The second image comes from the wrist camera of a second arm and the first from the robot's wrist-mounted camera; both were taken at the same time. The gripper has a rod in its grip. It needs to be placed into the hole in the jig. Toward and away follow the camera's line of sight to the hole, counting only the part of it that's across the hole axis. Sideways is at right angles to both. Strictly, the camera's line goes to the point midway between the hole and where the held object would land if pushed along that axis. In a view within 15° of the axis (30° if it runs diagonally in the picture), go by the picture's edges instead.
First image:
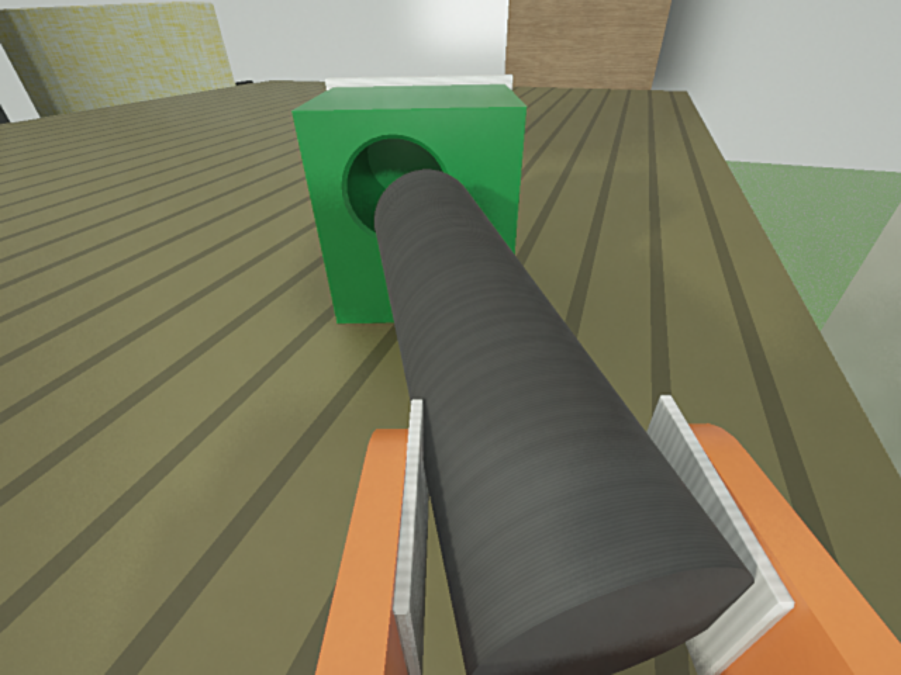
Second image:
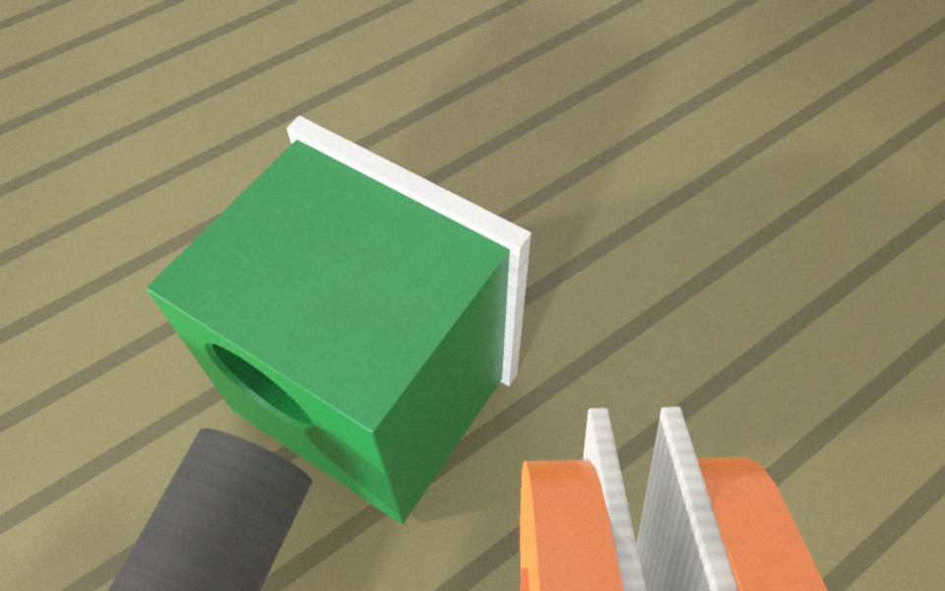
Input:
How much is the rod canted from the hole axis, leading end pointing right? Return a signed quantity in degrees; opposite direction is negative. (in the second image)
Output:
-12
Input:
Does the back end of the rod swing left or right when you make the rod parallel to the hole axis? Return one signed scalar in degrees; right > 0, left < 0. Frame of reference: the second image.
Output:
-12
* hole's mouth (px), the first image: [397, 193]
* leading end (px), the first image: [425, 221]
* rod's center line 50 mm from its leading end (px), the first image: [467, 316]
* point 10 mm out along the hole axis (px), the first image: [393, 204]
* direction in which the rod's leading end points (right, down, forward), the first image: [-0.22, -0.60, 0.77]
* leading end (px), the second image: [256, 457]
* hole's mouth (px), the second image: [259, 388]
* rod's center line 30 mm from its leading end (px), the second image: [193, 577]
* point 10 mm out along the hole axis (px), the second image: [233, 420]
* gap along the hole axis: 13.6 mm
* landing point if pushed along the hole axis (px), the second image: [291, 413]
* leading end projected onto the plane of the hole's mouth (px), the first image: [427, 205]
